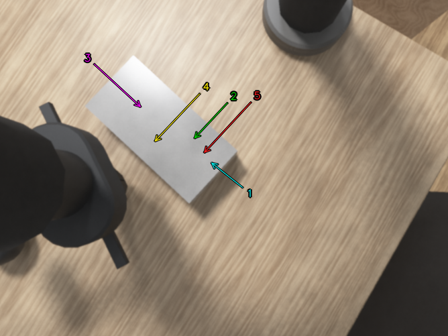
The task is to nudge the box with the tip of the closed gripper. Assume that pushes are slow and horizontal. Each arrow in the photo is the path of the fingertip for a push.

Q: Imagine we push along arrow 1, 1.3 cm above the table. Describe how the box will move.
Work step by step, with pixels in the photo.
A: The push goes from [242, 187] to [211, 163].
In the photo, it goes mostly left.
The center of mass is at [165, 131].
The push's line passes through the center of mass.
Pushing left, through the center of mass, slides it with almost no turn.
Answer: It slides along with almost no turn.
